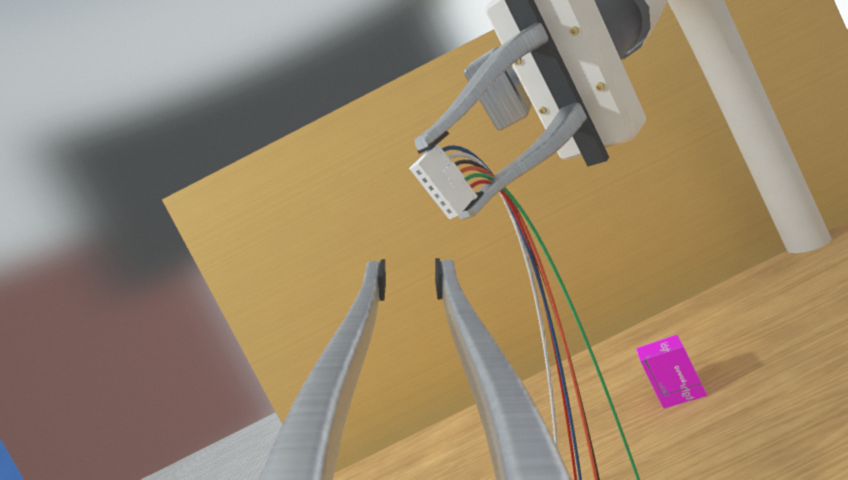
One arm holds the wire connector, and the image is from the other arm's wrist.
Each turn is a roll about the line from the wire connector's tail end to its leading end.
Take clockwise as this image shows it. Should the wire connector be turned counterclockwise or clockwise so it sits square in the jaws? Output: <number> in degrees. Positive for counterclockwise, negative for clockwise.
-7
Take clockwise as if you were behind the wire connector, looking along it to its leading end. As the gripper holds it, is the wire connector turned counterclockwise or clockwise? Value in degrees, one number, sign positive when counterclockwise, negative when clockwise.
-7
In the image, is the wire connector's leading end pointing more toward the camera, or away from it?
toward
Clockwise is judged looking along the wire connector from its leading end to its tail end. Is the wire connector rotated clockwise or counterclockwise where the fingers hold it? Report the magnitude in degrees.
7° counterclockwise
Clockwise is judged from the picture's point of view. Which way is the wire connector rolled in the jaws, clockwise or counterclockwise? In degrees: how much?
7° counterclockwise
